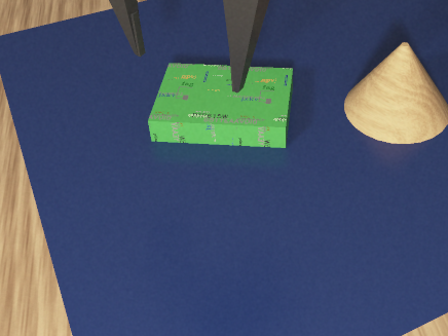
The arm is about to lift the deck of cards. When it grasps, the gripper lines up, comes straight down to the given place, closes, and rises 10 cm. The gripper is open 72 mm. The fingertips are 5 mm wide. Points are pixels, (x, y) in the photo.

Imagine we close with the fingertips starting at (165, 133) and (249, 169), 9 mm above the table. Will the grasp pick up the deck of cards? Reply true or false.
false
